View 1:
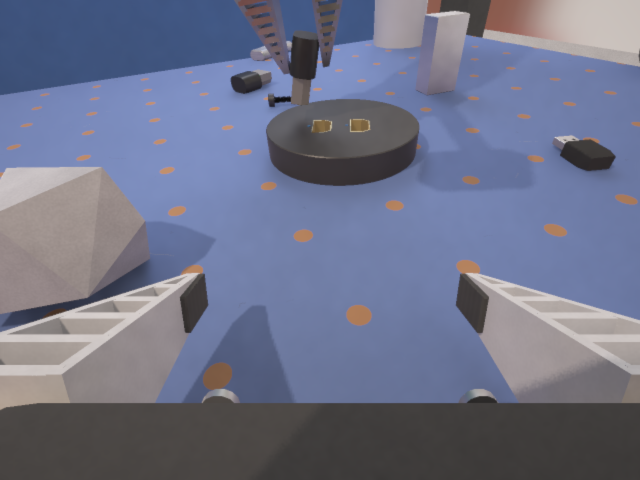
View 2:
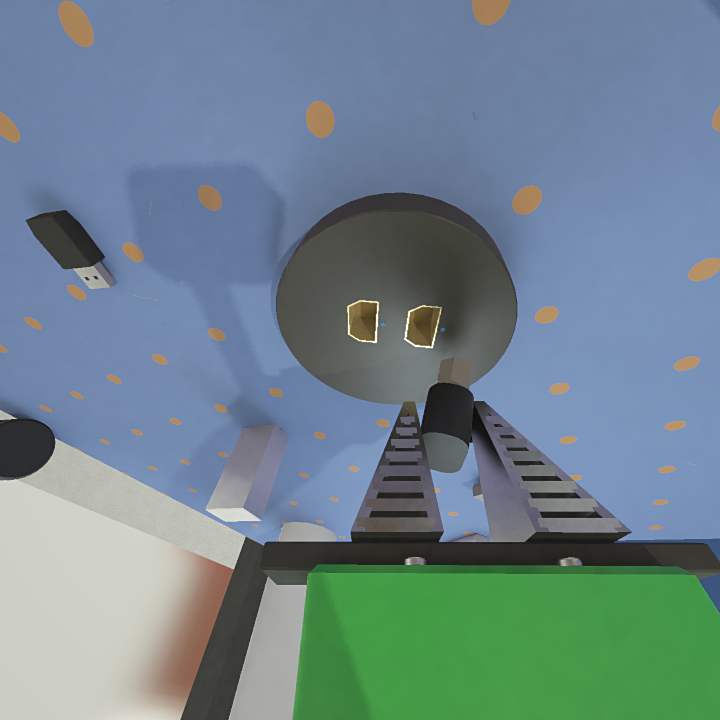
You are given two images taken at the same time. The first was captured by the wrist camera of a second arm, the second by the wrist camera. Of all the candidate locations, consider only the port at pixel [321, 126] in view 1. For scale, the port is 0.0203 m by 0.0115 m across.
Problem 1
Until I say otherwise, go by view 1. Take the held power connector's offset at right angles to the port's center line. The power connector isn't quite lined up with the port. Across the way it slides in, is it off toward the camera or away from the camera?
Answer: away
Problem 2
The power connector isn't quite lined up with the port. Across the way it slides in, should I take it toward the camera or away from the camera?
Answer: toward
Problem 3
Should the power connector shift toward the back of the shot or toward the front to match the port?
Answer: Toward the front
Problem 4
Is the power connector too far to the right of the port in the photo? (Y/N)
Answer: N
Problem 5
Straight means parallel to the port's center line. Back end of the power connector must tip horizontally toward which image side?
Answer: Left
